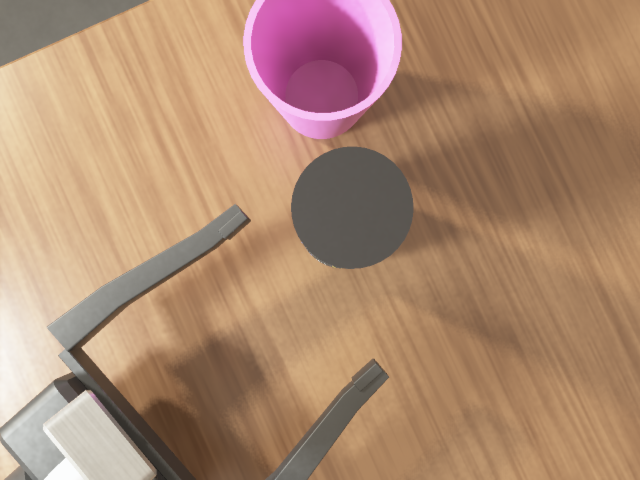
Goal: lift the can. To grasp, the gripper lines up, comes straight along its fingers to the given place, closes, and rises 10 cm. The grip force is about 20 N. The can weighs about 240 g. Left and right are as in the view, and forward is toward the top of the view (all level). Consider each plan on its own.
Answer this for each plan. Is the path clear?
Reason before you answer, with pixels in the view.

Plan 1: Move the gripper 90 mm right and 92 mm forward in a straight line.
Path of the gripper's tip: [312, 289] to [477, 120]
Height above the table: 57 mm to 57 mm
After 57 mm, a finger hits the cup at [310, 127].
Answer: No.

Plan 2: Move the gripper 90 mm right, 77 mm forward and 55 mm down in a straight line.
Path of the gripper's tip: [312, 289] to [458, 163]
Height above the table: 57 mm to 2 mm
After 56 mm, the body of the gripper hits the table at [170, 416].
Answer: No.

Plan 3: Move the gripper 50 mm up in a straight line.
Path of the gripper's tip: [312, 289] to [311, 292]
Height above the table: 57 mm to 107 mm
Nothing is in the way.
Answer: Yes.

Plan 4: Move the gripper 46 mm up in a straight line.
Path of the gripper's tip: [312, 289] to [311, 292]
Height above the table: 57 mm to 103 mm
Nothing is in the way.
Answer: Yes.

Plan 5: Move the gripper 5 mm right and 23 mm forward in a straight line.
Path of the gripper's tip: [312, 289] to [321, 247]
Height above the table: 57 mm to 57 mm
Nothing is in the way.
Answer: Yes.
